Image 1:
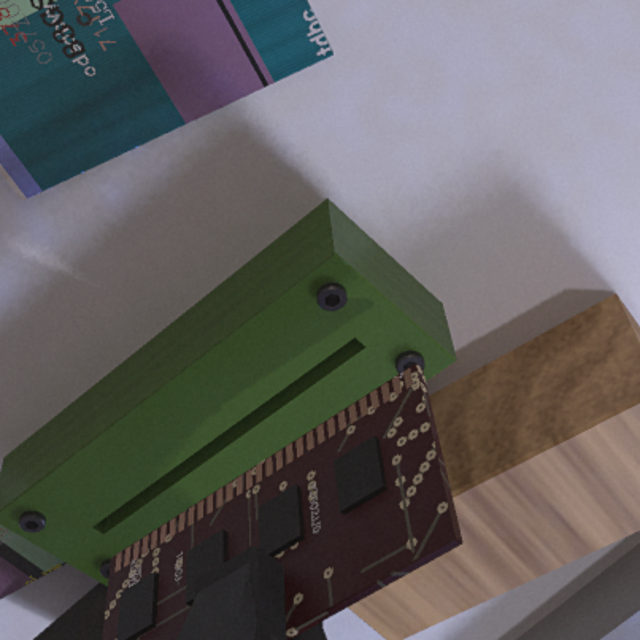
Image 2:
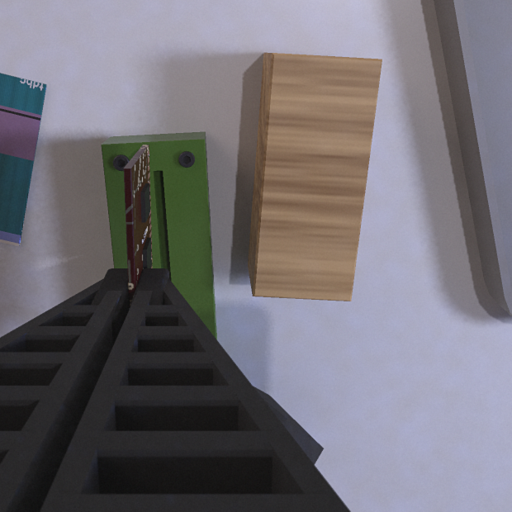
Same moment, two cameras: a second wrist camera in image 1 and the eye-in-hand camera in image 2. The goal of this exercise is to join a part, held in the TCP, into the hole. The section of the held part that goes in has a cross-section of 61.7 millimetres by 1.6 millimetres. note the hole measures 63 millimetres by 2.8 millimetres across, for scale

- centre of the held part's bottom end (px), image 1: (256, 468)
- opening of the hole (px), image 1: (220, 443)
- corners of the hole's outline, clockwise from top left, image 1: (91, 527), (354, 337), (366, 347), (103, 534)
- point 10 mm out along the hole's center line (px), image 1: (219, 487)
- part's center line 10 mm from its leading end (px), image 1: (258, 518)
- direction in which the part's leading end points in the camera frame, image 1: [-0.05, -0.60, 0.80]
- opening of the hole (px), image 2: (166, 271)
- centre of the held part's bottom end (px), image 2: (149, 256)
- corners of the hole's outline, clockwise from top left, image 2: (153, 170), (162, 170), (177, 362), (169, 363)
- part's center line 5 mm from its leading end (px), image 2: (147, 262)
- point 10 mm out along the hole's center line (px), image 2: (163, 284)
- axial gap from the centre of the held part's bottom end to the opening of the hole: 14.9 mm
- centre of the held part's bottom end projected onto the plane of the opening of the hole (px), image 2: (155, 238)
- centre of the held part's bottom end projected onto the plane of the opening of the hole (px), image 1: (255, 402)

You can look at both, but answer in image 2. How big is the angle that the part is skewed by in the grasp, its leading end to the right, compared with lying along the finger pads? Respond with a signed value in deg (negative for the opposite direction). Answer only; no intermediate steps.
0

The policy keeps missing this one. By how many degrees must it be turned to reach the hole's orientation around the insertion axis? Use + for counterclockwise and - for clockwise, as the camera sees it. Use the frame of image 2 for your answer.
3°

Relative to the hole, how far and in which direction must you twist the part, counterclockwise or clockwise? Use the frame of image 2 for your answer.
Twist it 3° counterclockwise.

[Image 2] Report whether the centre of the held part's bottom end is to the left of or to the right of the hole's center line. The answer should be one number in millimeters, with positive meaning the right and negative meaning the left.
-5.7

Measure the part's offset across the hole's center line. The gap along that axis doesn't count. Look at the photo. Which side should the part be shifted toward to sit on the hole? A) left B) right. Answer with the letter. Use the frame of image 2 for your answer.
B

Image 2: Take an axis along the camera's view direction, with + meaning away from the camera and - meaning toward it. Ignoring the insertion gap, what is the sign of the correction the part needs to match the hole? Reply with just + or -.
+

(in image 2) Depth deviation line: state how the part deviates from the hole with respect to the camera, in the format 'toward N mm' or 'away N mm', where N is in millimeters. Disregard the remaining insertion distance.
toward 9.4 mm
